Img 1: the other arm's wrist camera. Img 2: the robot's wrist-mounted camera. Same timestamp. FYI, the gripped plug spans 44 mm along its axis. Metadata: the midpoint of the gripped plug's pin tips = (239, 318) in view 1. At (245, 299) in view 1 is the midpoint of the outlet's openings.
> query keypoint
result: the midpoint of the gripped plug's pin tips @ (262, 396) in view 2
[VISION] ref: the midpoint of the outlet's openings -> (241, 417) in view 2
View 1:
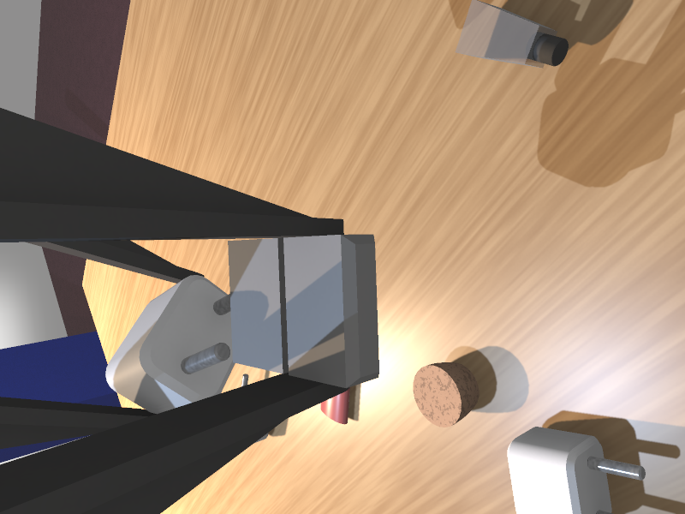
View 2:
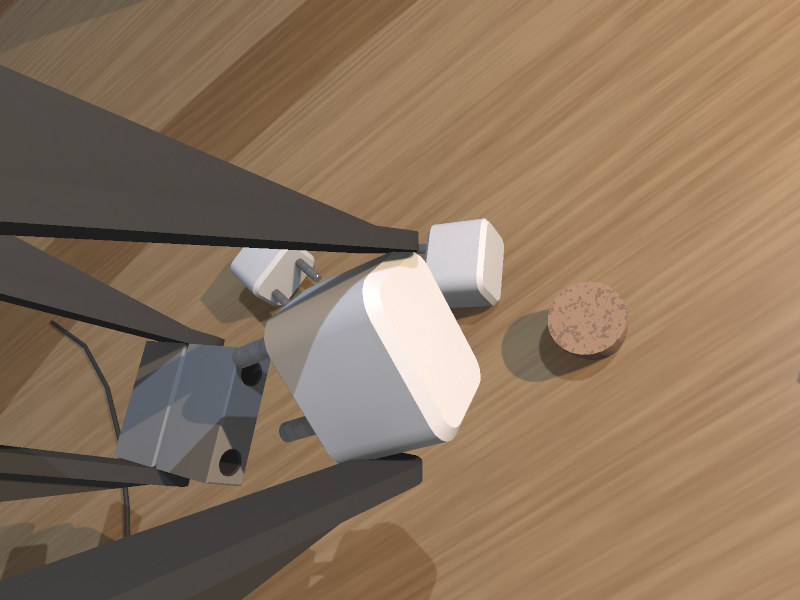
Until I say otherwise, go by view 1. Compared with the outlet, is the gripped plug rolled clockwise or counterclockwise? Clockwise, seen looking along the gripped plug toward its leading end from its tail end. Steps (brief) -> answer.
Across its leading end, its midline runs from (233, 314) to (246, 323)
Matched to the outlet, that would run from (232, 320) to (246, 317)
So it's rolled about 43° counterclockwise
=> Counterclockwise
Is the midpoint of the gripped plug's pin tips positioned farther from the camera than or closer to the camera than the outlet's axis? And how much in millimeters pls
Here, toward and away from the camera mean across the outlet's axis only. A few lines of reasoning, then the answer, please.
View 1: leading end at (239, 318), outlet at (245, 299)
View 2: leading end at (262, 396), outlet at (241, 417)
Let g be the gap along the axis, d the offset away from view 1's camera, and s the offset downward in view 1
s ≈ 4.8 mm
In view 1 it looks 1.0 mm out along the axis: 0.58 g - 0.81 d + 0.03 s = 1.0
In view 2 it looks 3.2 mm out along the axis: 0.63 g + 0.76 d - 0.15 s = 3.2
Solving: g = 4.0 mm, d = 1.8 mm
=> Farther, 1.8 mm
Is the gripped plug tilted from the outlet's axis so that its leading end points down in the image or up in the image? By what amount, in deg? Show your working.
Leading end at (239, 318)
30 mm back along its center line: (182, 346)
If it were straight, that would be at (178, 311)
The difference has a component of 34.6 px down in the image
At about 3.56 px/mm, that's 34.6 / 3.56 = 9.7 mm
Its tail end leans asin(9.7 / 30) = 19° that way, so its leading end points up in the image
=> Up, 19 degrees
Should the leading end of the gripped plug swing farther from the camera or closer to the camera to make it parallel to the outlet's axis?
Farther
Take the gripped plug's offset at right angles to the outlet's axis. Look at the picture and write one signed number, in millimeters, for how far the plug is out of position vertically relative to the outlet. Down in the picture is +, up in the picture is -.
+4.8 mm
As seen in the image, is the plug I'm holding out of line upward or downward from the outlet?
downward
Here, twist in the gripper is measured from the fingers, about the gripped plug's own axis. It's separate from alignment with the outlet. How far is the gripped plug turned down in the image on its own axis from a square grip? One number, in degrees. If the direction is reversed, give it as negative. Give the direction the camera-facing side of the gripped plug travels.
-23
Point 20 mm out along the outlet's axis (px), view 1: (201, 296)
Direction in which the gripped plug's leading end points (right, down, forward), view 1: [0.67, -0.34, -0.66]
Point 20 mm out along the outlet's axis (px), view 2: (307, 429)
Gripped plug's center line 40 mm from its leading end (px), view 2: (417, 343)
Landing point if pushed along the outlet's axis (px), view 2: (249, 394)
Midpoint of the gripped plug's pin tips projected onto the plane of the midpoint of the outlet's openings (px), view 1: (249, 320)
